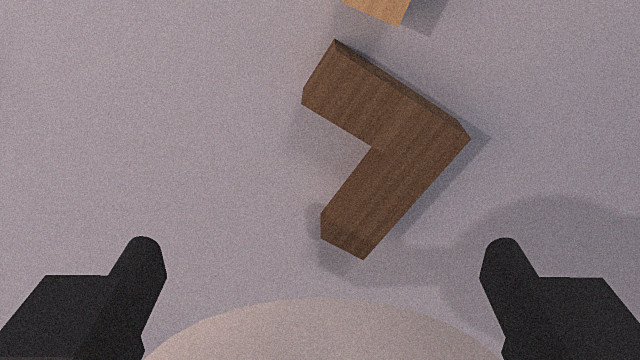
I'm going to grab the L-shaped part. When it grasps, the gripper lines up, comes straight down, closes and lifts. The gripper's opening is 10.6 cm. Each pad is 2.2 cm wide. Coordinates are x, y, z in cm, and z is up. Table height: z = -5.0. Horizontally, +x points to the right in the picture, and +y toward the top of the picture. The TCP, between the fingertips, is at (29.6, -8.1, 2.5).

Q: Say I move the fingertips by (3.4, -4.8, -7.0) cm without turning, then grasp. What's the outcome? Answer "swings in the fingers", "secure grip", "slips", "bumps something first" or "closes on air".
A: slips
